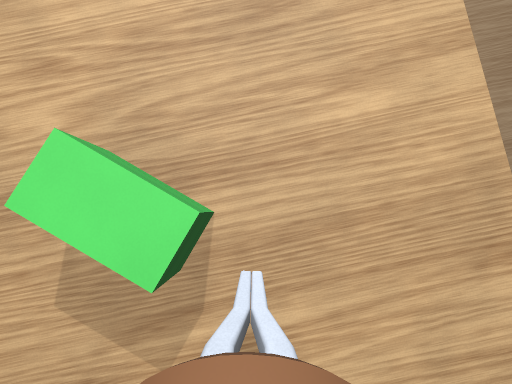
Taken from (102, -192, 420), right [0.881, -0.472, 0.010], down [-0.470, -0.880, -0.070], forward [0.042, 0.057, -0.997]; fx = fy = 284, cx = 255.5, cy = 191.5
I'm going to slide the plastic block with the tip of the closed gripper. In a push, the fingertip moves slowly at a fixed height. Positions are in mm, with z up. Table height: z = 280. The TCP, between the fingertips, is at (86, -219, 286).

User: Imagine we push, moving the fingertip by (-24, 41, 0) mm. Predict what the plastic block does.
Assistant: It slides along with almost no turn.
